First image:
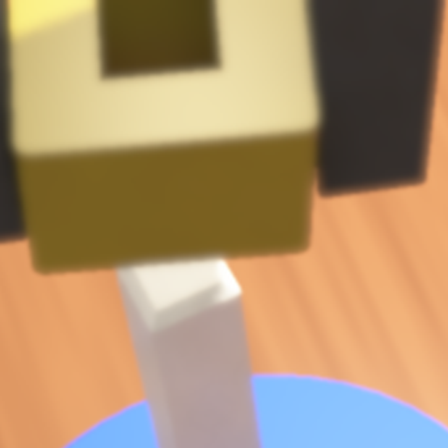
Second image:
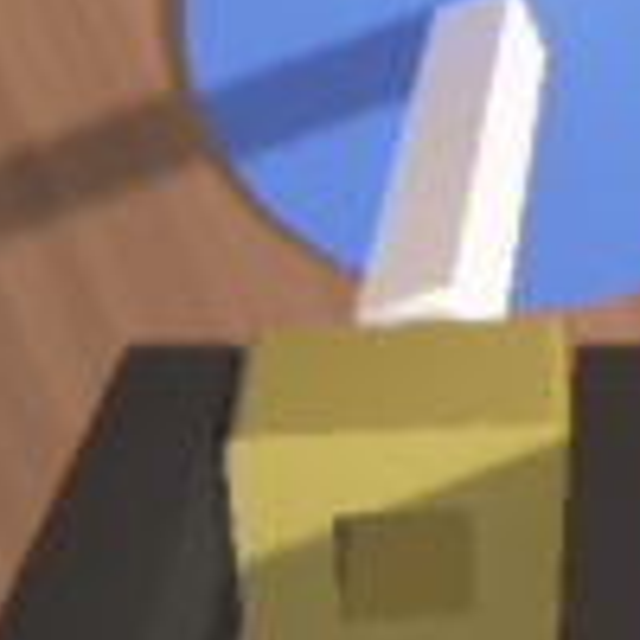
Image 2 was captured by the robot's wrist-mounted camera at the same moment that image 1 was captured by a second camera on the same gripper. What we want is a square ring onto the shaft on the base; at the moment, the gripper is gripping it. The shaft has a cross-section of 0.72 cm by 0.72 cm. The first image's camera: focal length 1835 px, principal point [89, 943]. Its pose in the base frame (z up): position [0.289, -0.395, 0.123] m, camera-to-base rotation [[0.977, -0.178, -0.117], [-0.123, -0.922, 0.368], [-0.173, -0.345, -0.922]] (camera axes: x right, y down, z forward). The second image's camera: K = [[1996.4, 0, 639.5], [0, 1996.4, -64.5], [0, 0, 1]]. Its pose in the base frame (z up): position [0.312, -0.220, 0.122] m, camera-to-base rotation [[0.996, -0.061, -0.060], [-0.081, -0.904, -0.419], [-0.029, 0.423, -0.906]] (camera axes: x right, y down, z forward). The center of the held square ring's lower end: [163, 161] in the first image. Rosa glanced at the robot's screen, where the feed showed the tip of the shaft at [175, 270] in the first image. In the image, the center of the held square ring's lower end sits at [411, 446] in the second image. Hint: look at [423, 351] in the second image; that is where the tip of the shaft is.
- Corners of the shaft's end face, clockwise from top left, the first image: [129, 260], [193, 230], [221, 280], [156, 310]
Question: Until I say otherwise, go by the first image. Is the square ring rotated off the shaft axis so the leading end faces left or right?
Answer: Left
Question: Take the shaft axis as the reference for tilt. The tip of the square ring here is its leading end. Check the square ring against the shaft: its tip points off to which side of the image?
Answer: Left
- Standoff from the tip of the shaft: 10 mm
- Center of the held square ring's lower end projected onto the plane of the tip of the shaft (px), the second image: [431, 345]
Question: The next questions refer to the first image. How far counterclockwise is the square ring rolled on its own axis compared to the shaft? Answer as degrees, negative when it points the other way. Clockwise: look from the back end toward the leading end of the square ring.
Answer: -20.0
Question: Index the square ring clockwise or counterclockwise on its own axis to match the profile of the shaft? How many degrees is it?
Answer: 20.0 degrees counterclockwise
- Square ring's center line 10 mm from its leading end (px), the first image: [158, 40]
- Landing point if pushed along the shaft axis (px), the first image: [182, 263]
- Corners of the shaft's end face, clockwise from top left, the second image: [371, 331], [444, 310], [474, 371], [402, 392]
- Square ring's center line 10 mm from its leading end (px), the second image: [405, 557]
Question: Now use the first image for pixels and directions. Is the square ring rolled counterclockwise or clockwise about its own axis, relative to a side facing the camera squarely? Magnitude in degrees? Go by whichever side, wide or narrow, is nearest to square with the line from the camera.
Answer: 1.3 degrees counterclockwise
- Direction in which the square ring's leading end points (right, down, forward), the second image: [-0.07, -0.40, 0.92]
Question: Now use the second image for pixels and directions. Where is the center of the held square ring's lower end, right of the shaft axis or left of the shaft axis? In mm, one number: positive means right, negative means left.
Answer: 0
